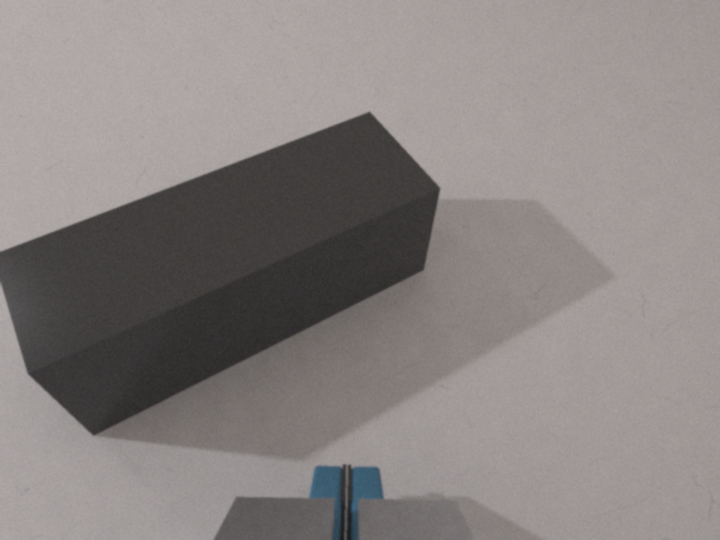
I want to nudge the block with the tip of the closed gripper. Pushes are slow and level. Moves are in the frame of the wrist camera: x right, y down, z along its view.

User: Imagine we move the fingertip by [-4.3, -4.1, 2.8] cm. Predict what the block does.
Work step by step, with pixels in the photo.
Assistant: The push goes from [346, 514] to [181, 307].
In the photo, it goes mostly up.
The center of mass is at [240, 263]. Projected to the push's height, it's at [245, 285].
The push's line passes left of the center of mass.
Pushing up, left of the center of mass, turns it clockwise.
Answer: It slides, and turns clockwise by about 30° (seen from above).

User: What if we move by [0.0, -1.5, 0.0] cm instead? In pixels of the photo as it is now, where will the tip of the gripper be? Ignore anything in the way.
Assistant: [346, 444]

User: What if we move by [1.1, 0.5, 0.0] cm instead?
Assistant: [400, 537]

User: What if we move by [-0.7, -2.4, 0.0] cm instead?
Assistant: [312, 400]
